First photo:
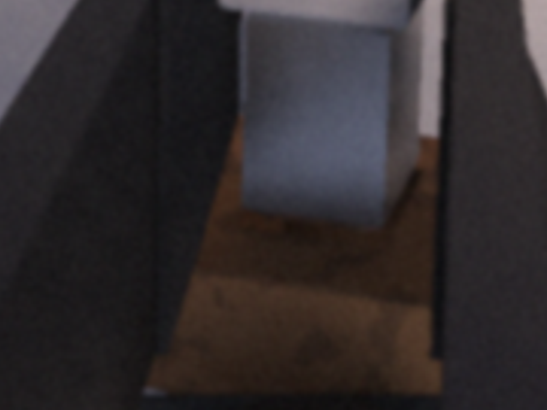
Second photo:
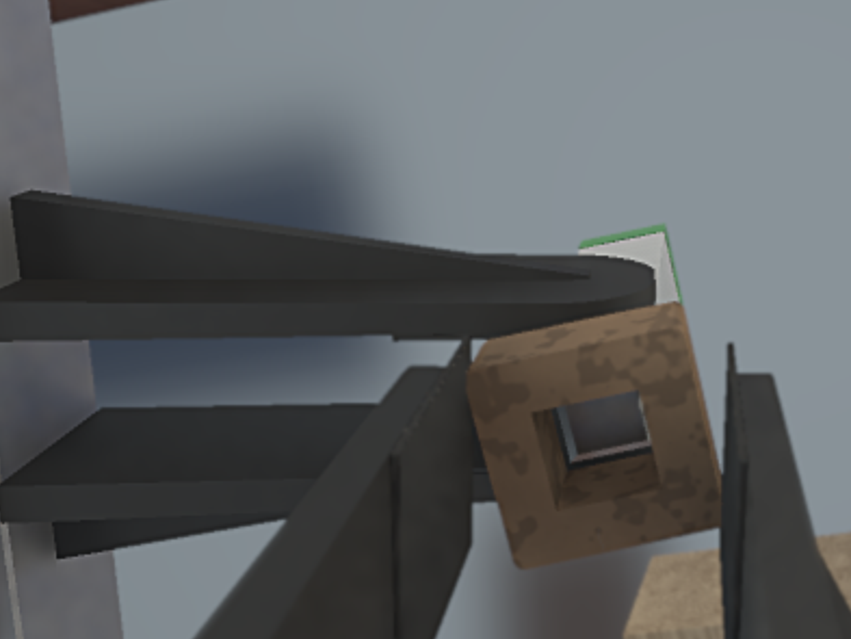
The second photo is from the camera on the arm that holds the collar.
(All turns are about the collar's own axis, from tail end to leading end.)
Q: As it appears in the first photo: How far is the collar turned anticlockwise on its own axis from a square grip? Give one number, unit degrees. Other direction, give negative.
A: -14
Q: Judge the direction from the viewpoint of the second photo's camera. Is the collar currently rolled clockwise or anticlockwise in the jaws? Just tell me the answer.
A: anticlockwise
